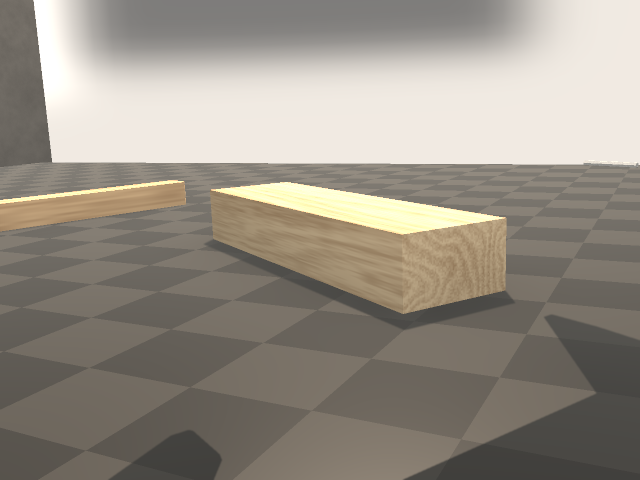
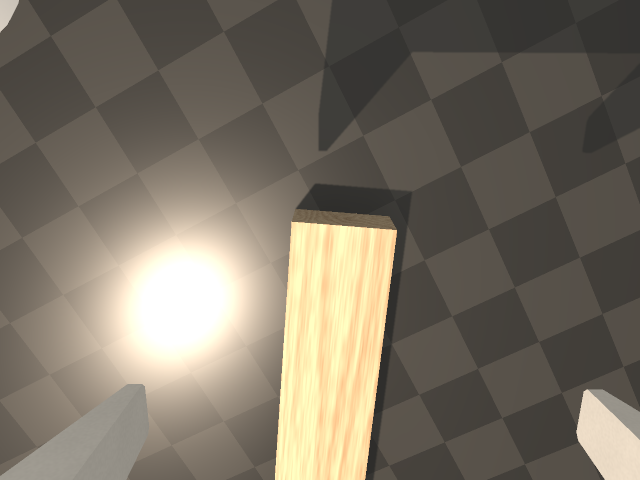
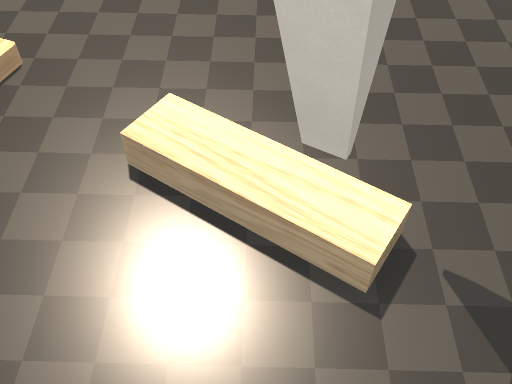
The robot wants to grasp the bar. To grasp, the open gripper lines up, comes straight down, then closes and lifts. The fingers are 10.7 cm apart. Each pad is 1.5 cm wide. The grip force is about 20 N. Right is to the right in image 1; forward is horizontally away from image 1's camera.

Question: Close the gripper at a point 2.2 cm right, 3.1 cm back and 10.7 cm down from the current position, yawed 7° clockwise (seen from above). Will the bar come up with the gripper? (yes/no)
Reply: no
